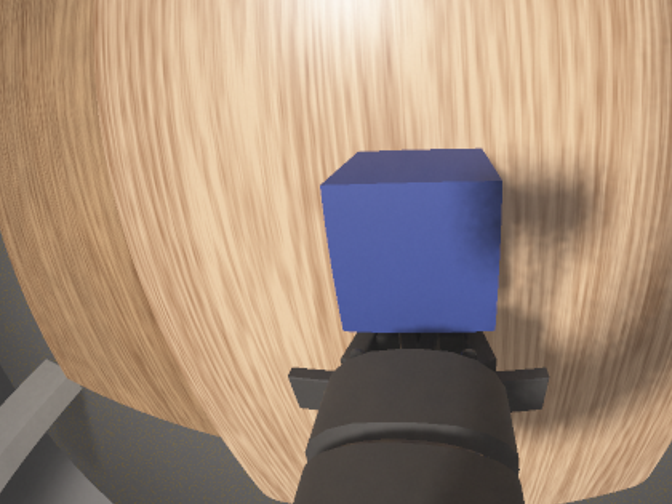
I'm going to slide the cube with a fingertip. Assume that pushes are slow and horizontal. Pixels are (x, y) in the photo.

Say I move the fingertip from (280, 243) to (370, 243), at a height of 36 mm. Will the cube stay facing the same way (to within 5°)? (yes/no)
yes
